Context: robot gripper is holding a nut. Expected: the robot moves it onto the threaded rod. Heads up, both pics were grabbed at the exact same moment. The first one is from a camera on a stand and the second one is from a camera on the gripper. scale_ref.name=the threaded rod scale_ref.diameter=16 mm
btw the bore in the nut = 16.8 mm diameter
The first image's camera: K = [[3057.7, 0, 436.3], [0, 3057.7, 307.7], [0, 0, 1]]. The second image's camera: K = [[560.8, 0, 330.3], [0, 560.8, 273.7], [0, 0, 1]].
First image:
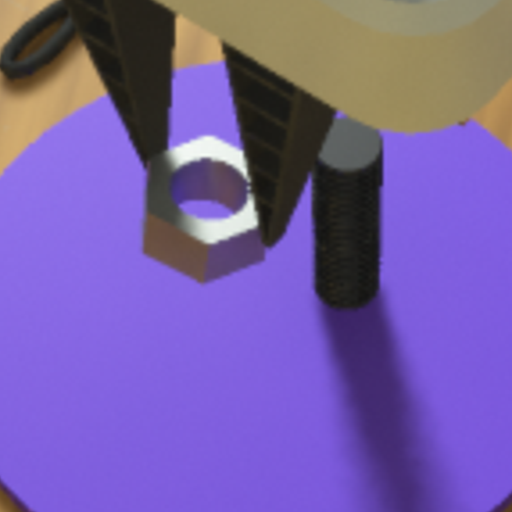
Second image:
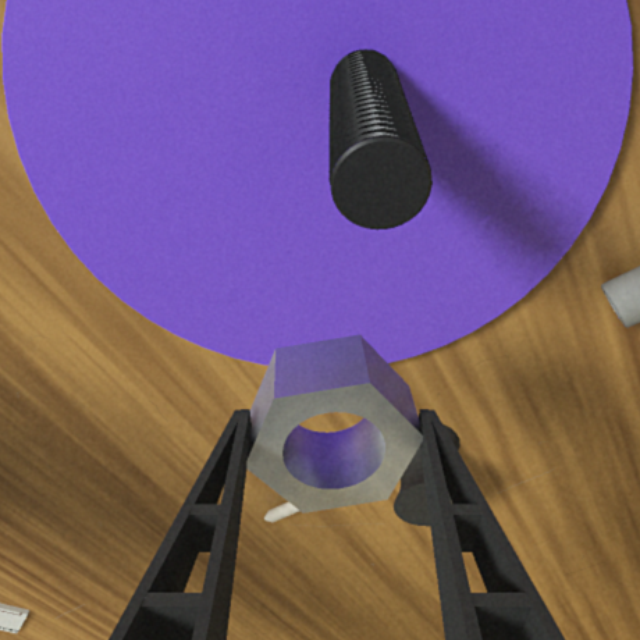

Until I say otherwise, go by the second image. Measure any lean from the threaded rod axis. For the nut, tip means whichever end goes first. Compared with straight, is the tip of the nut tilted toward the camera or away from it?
The tip is tilted 7° away from the camera.
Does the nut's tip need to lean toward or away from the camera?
It needs to lean toward the camera.
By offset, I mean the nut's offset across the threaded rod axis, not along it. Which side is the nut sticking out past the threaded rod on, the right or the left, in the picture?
left
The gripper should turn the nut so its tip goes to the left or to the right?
So the tip goes to the right.
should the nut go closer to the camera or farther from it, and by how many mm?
closer to the camera, 39.4 mm
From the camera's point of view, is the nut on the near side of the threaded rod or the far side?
The far side.
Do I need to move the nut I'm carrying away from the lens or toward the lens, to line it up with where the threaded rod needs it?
I need to move it toward the lens.
